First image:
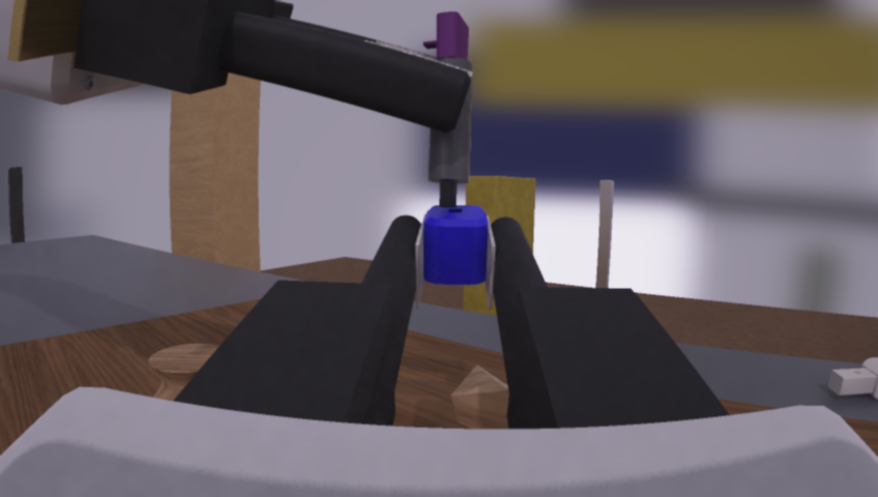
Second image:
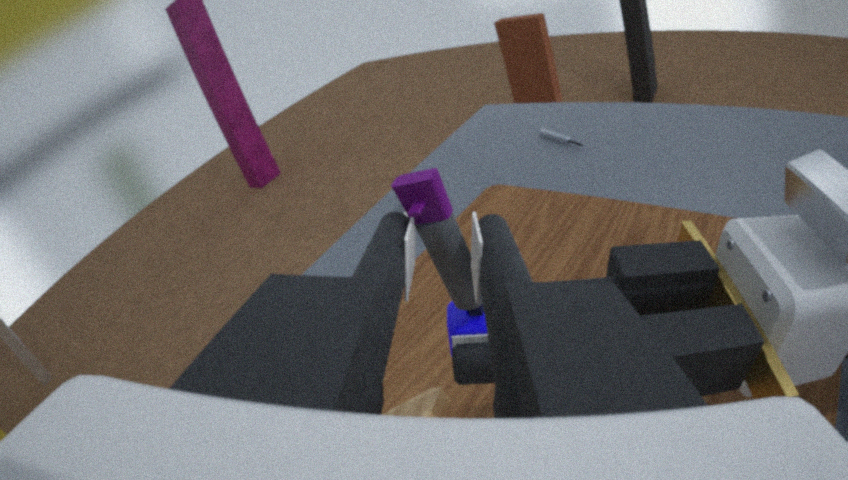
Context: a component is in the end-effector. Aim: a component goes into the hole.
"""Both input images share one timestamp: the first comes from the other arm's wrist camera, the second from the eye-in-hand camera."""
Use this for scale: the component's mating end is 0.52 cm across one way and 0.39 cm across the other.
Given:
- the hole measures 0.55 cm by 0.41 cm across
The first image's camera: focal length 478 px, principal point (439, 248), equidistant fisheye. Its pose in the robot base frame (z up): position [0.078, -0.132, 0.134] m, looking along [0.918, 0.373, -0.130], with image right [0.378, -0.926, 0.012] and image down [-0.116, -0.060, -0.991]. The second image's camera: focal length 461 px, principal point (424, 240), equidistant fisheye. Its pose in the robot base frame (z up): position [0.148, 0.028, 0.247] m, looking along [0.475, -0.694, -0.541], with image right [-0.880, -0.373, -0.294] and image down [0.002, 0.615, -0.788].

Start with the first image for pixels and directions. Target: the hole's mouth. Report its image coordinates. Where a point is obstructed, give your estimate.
(455, 210)
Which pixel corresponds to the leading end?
(447, 207)
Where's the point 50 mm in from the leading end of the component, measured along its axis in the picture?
(452, 49)
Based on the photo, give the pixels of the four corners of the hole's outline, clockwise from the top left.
(448, 208), (461, 208), (461, 212), (448, 212)
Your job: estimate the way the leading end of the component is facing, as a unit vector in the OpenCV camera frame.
[-0.03, 1.00, 0.03]
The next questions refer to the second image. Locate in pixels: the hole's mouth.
(472, 311)
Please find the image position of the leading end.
(477, 312)
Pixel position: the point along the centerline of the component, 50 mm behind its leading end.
(426, 203)
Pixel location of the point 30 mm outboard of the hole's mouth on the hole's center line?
(467, 248)
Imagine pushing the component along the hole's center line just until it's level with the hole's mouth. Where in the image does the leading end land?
(477, 315)
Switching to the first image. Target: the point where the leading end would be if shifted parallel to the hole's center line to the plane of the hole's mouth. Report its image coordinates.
(447, 211)
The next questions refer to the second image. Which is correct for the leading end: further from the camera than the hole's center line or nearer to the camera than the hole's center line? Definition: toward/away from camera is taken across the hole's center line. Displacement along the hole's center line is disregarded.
Nearer
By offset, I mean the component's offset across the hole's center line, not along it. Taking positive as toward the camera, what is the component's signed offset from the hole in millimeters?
+2 mm
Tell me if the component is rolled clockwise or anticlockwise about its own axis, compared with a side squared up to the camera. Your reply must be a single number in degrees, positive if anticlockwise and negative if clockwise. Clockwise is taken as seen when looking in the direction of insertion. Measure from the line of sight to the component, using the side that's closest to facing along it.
-32.0
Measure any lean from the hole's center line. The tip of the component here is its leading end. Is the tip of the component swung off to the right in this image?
Yes.
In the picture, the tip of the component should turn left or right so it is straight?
left
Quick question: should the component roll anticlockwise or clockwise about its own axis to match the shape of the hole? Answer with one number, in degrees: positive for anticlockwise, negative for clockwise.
17.2
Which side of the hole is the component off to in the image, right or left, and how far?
Right, 2 mm
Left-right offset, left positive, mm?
-2 mm
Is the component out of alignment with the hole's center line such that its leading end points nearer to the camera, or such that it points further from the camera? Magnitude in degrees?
Nearer, 1.0 degrees
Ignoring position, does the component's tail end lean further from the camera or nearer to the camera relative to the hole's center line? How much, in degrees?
Further, 1.0 degrees
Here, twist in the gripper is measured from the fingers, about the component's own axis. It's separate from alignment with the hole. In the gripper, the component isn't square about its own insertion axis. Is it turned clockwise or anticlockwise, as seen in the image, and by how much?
clockwise, 17.4°
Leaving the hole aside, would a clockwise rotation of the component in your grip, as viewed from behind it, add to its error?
Yes
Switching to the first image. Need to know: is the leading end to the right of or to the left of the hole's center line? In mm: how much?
Left, 2 mm
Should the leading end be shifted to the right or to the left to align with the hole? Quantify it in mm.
Right, 2 mm
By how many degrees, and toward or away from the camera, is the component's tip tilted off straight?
15.7 degrees, toward the camera.
